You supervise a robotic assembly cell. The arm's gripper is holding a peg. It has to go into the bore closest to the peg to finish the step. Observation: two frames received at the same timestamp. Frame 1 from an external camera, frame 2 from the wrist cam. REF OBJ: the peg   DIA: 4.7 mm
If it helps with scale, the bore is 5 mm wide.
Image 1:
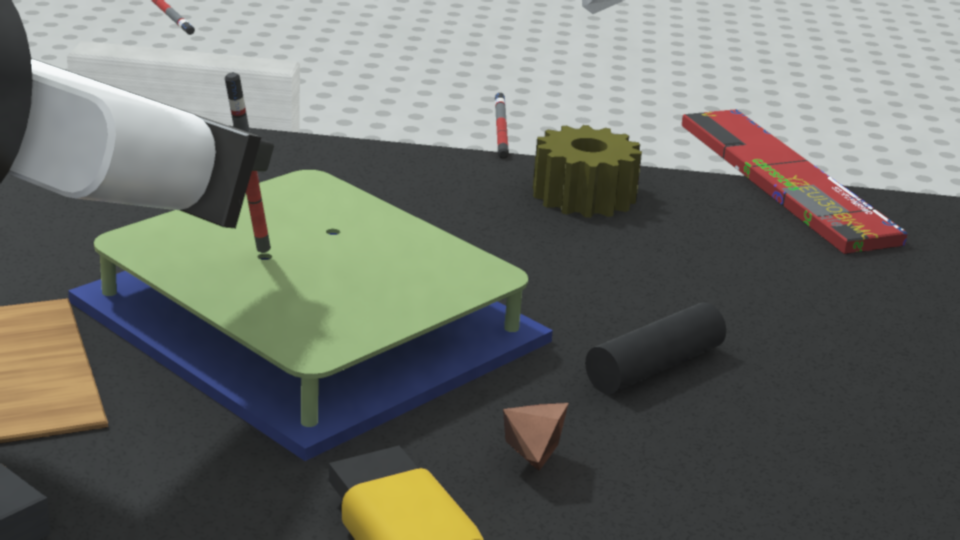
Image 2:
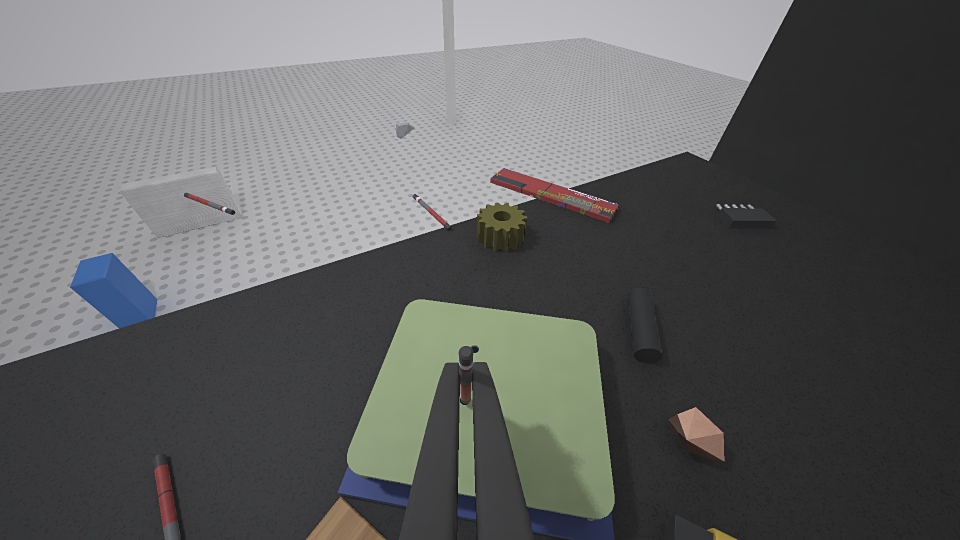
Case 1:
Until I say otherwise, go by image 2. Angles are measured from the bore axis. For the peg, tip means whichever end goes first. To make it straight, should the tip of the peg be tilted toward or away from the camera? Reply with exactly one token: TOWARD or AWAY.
TOWARD
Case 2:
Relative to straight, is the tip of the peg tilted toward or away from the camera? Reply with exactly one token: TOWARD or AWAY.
AWAY
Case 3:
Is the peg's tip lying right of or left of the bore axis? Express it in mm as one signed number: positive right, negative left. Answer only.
0.5
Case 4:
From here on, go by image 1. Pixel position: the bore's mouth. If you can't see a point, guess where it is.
[264, 256]
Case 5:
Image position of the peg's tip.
[264, 250]
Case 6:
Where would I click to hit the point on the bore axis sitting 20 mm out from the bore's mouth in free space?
[264, 201]
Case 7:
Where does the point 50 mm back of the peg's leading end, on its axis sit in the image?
[240, 121]
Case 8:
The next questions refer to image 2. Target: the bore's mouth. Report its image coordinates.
[464, 400]
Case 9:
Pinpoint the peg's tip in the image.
[465, 399]
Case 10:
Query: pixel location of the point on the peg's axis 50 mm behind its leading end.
[465, 367]
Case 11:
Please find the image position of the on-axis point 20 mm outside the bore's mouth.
[464, 380]
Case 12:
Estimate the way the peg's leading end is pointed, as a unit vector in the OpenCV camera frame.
[-0.04, 0.55, 0.84]
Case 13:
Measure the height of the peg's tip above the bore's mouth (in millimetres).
2.9 mm
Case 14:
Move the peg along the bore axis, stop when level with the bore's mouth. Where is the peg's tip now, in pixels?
[465, 402]
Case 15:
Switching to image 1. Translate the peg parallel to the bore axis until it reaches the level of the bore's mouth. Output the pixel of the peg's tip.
[264, 258]
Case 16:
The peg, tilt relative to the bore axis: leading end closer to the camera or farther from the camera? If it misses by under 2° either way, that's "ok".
farther
